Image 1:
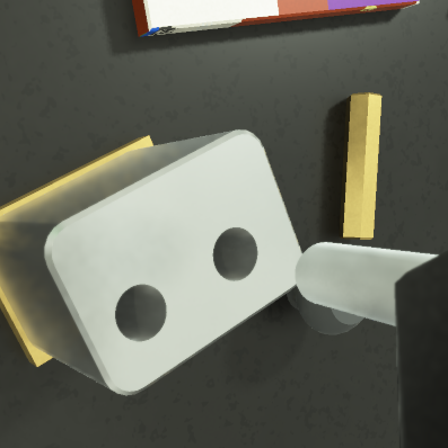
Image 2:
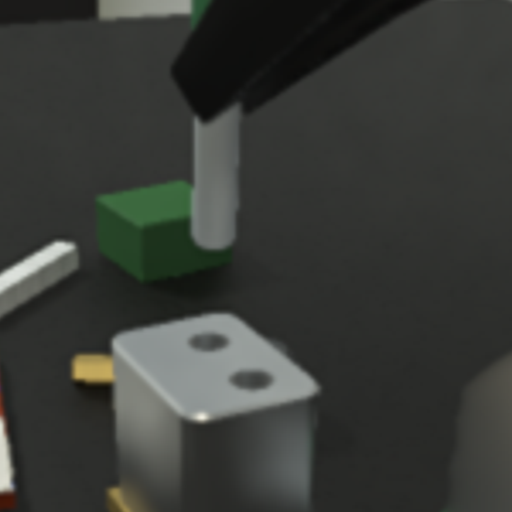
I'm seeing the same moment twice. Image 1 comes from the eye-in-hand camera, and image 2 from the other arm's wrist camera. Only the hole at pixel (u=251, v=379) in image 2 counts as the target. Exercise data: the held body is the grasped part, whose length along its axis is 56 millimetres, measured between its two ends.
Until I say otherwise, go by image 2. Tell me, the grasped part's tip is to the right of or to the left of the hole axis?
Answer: left

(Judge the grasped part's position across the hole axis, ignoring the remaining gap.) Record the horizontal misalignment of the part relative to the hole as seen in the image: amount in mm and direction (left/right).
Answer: 8.2 mm left

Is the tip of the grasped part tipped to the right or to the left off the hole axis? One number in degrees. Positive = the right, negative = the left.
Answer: -1.4

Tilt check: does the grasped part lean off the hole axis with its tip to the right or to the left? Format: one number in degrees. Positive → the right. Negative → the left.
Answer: -1.4

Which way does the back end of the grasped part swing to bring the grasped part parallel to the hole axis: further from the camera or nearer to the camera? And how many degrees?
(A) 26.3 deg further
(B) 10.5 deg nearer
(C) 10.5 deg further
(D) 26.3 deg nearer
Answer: C

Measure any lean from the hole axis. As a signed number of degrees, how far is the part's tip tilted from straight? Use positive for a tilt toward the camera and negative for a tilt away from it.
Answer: -10.5°

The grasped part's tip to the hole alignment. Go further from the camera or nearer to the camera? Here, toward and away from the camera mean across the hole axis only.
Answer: nearer

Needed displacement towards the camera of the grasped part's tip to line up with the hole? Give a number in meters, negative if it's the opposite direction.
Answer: +0.0158

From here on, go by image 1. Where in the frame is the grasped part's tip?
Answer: [319, 272]

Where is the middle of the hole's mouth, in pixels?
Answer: [141, 313]

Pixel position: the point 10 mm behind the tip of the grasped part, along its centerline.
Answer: [361, 280]

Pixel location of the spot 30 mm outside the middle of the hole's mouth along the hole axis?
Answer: [250, 344]

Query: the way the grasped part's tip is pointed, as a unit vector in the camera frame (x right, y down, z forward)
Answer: [-0.30, -0.13, 0.94]

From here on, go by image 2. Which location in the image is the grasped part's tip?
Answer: [214, 239]

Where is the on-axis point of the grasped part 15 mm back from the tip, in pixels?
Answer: [215, 172]

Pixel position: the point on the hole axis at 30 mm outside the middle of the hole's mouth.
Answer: [254, 241]

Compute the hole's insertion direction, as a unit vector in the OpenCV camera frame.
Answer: [0.02, 0.82, 0.57]

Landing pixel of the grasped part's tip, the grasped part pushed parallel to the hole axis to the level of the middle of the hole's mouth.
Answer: [214, 347]

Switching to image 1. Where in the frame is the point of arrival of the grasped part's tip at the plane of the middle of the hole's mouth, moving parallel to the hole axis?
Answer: [222, 261]

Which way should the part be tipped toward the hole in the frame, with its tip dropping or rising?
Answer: dropping

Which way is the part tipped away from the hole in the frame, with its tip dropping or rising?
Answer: rising

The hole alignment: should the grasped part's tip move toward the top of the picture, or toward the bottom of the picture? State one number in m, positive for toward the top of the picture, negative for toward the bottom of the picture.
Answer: -0.0111
